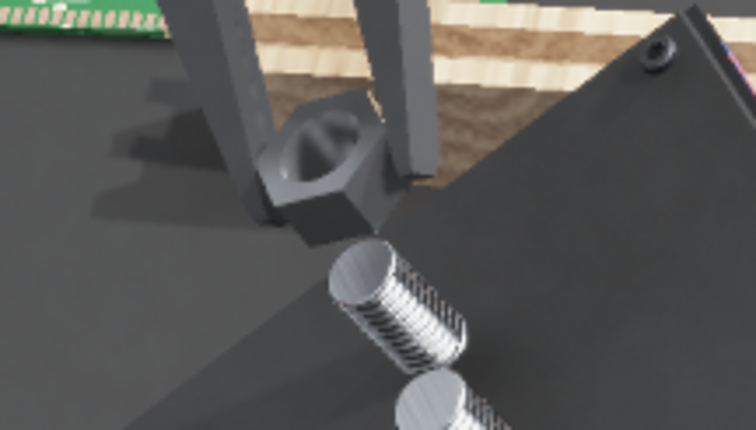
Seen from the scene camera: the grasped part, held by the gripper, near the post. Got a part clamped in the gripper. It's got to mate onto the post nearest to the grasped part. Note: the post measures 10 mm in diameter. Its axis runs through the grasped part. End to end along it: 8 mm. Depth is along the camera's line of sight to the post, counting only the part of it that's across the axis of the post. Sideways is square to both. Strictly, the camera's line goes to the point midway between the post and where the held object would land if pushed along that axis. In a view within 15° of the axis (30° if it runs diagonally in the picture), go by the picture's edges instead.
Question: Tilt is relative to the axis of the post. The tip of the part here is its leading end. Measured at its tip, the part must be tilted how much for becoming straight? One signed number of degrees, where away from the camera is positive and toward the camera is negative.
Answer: +3.1°
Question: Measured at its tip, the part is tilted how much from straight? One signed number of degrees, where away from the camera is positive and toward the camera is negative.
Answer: -3.1°
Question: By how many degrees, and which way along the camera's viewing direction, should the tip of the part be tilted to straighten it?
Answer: 3.1° away from the camera
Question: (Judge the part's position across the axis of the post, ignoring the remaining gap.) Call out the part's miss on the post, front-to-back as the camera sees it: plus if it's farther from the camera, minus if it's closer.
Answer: +1.3 mm
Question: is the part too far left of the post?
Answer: no
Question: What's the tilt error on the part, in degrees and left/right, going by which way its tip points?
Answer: 3.8° left
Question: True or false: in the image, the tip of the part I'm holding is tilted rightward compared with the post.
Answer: False
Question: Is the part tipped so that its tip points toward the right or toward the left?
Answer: Its tip points toward the left.
